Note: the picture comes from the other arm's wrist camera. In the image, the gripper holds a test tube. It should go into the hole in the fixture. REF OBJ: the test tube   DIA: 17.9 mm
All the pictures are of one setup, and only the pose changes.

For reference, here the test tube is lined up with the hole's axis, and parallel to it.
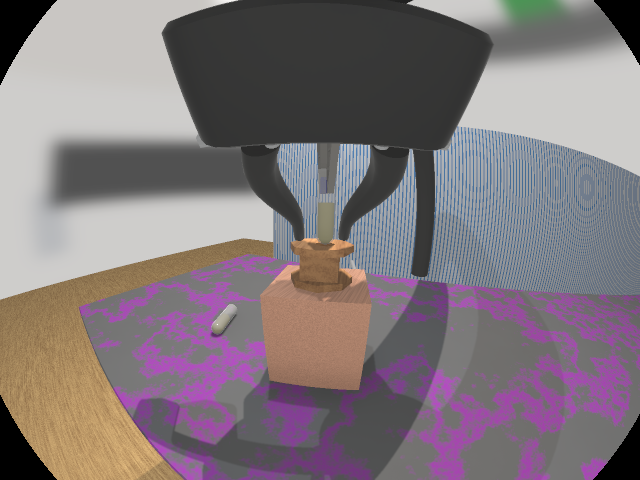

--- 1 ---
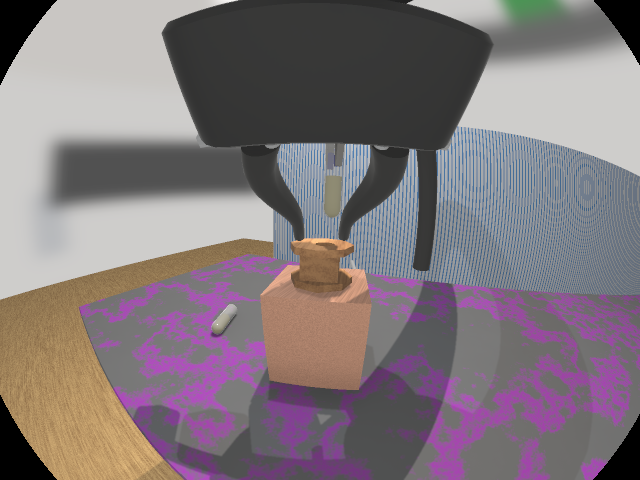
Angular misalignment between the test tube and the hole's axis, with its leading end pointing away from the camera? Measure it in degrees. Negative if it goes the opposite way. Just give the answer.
-0.3
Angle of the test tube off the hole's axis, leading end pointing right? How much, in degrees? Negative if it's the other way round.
-0.9
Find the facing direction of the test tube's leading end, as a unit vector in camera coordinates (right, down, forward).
[-0.05, 0.98, 0.17]

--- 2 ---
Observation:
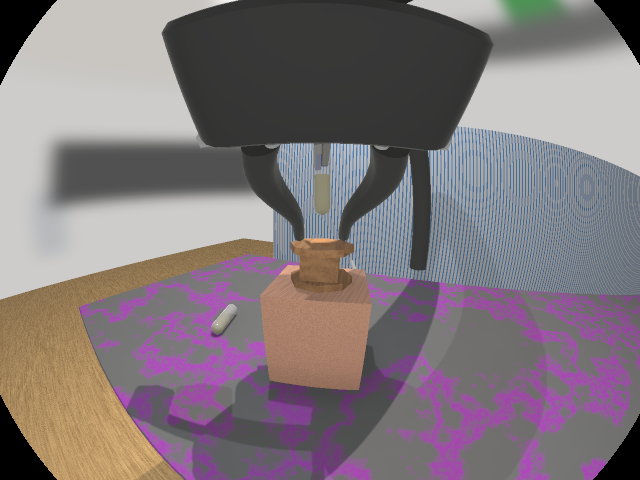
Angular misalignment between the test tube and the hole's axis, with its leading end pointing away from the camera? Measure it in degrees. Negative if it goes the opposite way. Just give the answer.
-8.9
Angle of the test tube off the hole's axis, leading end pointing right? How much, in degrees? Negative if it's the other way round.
2.5
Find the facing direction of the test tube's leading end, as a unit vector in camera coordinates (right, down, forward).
[0.01, 1.00, 0.02]

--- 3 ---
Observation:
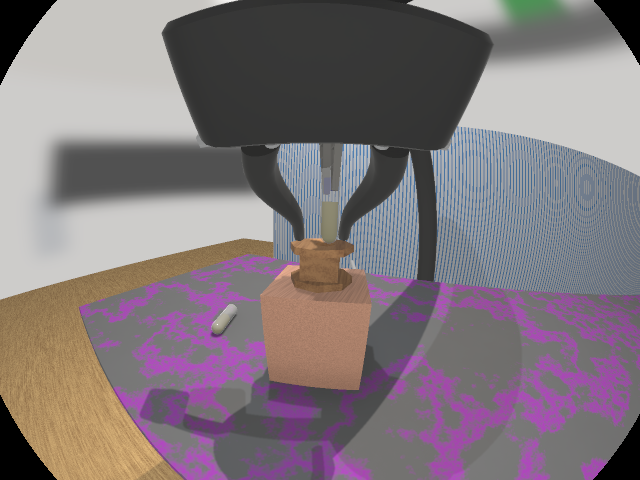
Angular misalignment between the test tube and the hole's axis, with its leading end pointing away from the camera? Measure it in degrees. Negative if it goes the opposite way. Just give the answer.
0.0
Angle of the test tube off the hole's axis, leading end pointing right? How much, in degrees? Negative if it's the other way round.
0.0
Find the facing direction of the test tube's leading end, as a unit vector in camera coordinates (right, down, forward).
[-0.03, 0.98, 0.18]

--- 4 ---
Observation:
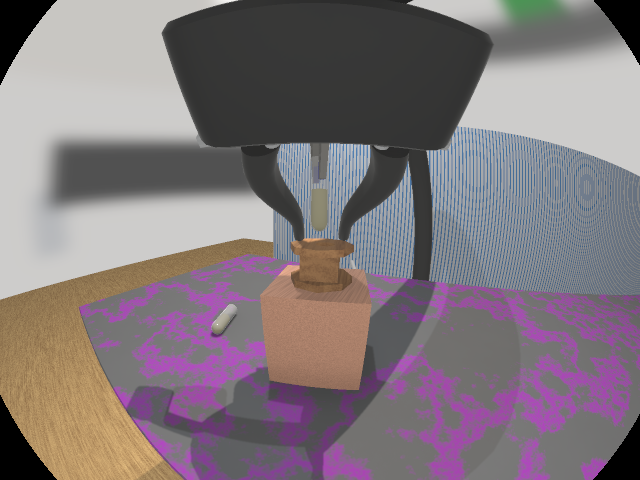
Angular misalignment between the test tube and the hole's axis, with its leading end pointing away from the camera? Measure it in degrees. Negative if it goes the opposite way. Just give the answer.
-5.3
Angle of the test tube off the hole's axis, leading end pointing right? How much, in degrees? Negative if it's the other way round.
1.4
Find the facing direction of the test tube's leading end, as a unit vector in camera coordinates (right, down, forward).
[-0.01, 1.00, 0.09]

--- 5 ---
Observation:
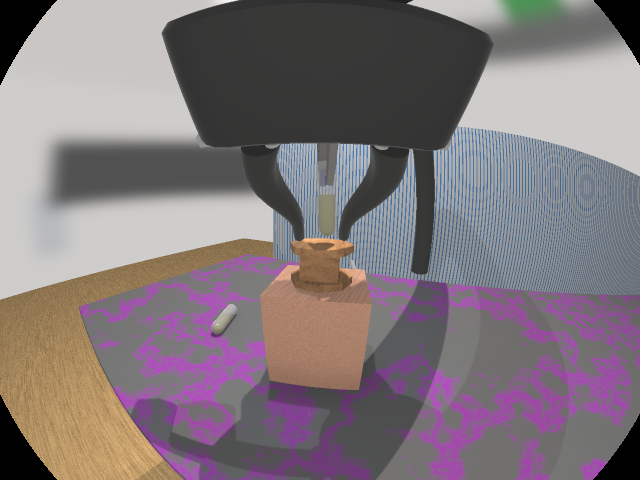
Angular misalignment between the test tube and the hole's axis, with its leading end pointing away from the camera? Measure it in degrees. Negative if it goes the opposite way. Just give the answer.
-0.3
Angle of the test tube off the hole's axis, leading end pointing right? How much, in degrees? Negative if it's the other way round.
2.9
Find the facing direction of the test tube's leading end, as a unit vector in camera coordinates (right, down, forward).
[0.02, 0.99, 0.17]

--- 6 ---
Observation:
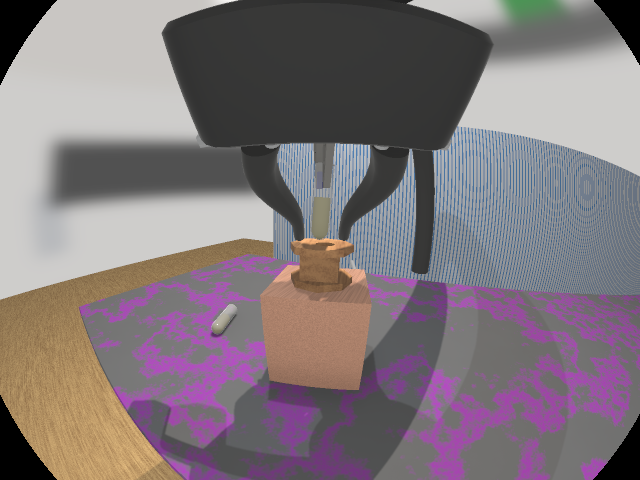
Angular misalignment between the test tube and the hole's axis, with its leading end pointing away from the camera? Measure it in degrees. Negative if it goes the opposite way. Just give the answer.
-1.2
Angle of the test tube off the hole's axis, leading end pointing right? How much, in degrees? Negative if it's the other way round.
-2.8
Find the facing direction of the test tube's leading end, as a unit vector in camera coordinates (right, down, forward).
[-0.08, 0.98, 0.15]

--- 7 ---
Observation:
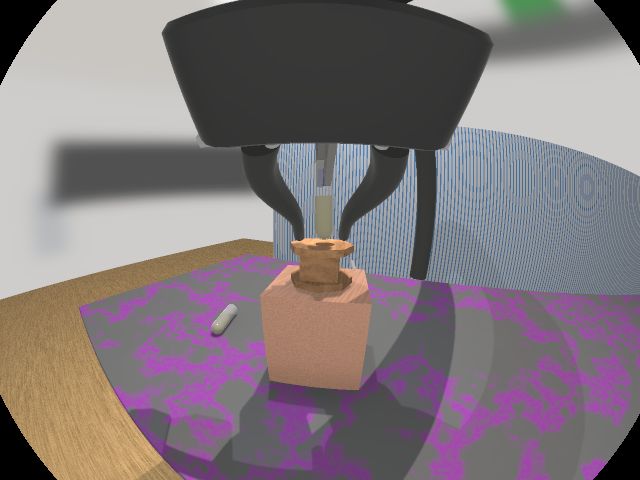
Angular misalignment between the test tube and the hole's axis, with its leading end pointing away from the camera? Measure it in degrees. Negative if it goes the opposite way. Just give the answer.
0.4
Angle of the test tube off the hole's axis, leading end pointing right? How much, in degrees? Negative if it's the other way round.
2.2
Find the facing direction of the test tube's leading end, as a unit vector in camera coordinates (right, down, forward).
[0.01, 0.98, 0.18]
